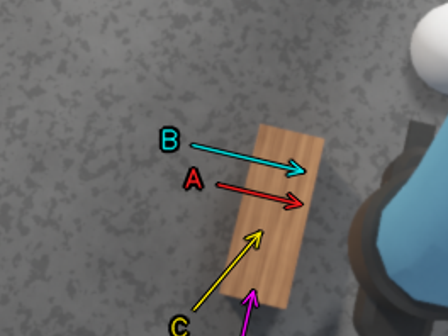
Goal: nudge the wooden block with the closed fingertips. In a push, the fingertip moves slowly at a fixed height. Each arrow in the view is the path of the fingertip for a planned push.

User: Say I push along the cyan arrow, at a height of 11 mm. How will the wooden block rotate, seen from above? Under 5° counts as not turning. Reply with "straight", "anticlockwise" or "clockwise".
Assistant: clockwise
